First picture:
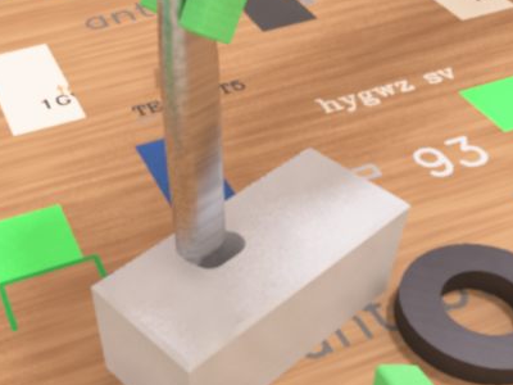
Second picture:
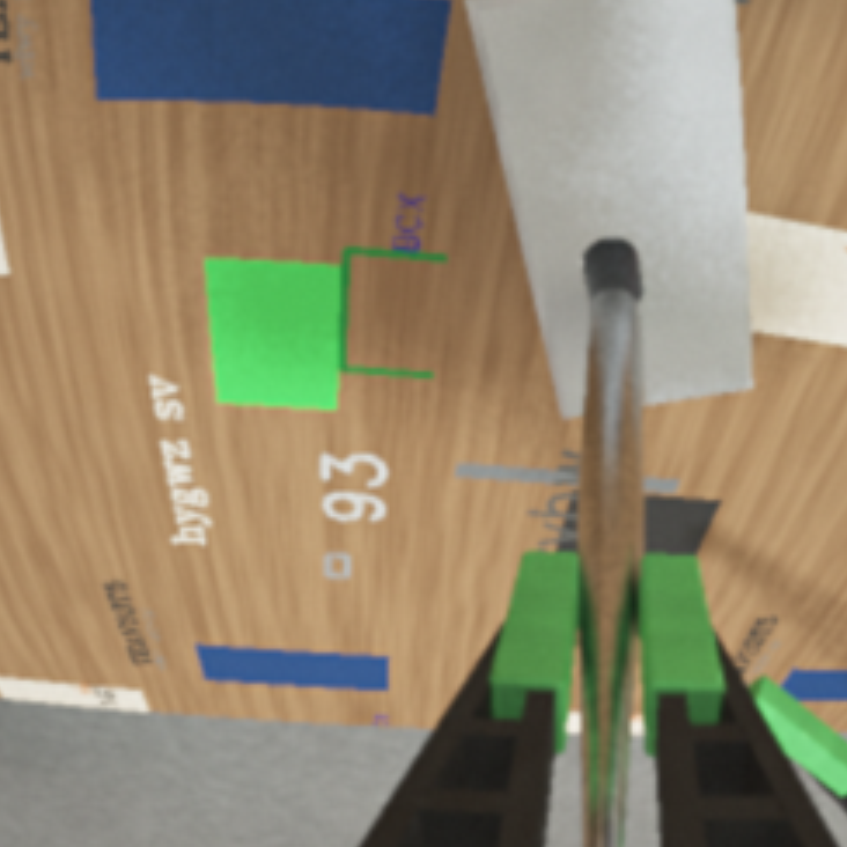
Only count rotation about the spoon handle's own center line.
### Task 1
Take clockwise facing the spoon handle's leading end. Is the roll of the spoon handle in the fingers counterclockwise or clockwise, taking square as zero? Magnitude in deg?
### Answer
clockwise, 10 degrees
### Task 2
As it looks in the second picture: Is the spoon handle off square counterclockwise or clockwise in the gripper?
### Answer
counterclockwise
